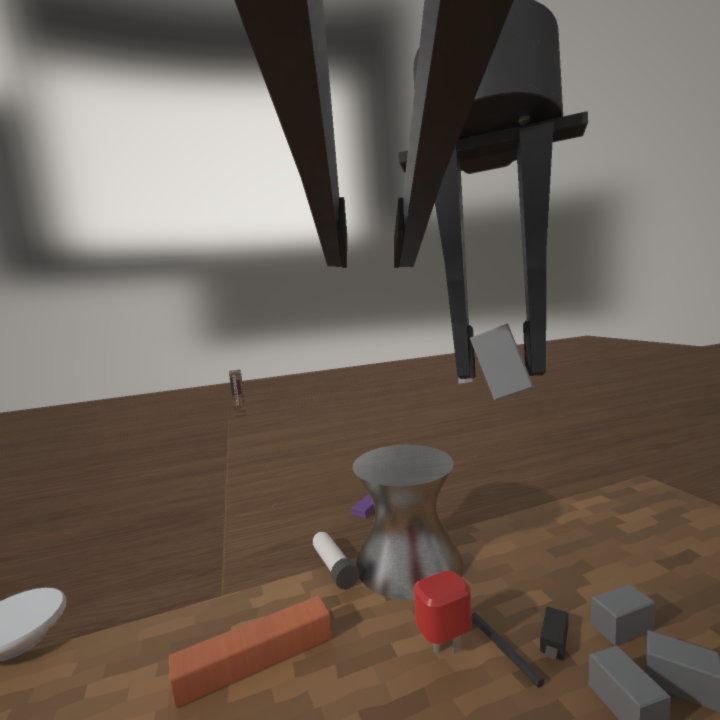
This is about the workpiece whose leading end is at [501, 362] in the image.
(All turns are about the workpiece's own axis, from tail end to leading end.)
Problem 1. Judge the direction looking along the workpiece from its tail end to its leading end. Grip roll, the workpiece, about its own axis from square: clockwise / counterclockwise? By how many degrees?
Clockwise, 18 deg
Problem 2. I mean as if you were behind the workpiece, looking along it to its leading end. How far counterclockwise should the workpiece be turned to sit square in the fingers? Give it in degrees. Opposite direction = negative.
18
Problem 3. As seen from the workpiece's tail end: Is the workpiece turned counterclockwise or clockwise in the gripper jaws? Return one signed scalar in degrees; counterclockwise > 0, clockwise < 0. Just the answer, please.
-18
